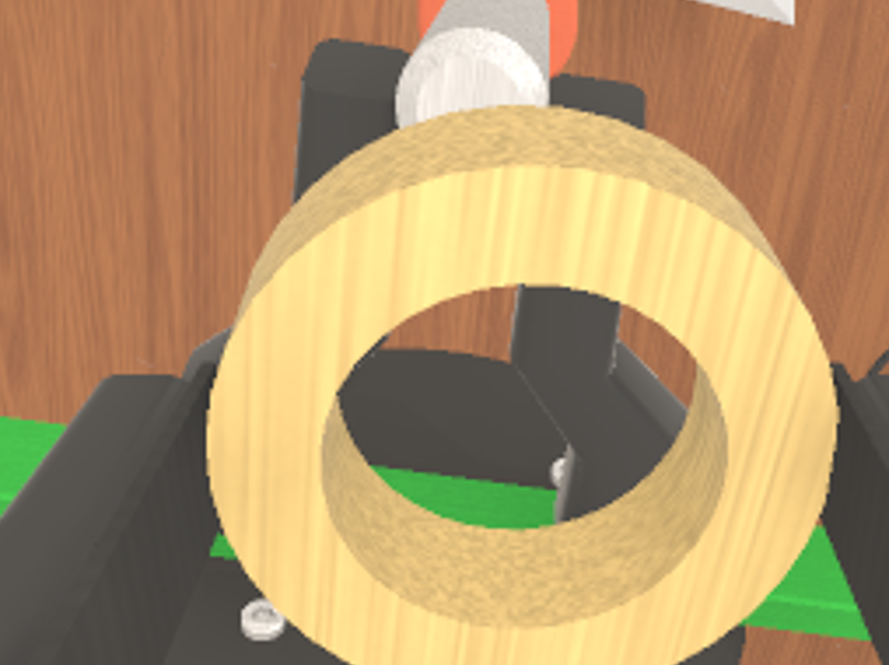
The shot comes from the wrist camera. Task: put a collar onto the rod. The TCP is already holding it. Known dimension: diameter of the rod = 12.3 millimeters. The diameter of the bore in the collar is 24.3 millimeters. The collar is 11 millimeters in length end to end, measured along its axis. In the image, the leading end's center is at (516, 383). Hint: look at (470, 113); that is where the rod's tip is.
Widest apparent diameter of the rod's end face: 111 px
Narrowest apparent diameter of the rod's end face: 106 px
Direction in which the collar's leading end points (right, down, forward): [-0.05, -0.55, 0.83]
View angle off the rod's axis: 12.0°
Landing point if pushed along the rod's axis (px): (524, 272)
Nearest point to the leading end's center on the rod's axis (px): (448, 190)
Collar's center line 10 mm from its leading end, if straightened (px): (512, 450)
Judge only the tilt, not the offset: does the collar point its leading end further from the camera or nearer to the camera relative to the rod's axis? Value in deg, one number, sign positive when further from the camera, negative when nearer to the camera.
-4.1
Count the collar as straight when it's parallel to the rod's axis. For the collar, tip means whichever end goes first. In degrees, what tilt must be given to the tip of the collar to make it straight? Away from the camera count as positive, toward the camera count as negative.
+4.1°
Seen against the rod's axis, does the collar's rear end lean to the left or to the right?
Right
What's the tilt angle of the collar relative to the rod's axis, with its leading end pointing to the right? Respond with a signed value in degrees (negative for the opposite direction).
-4.7
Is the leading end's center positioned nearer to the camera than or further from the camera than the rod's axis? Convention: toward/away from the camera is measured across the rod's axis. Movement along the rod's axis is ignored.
Further
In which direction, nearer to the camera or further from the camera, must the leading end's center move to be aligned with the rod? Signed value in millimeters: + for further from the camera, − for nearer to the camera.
-12.2
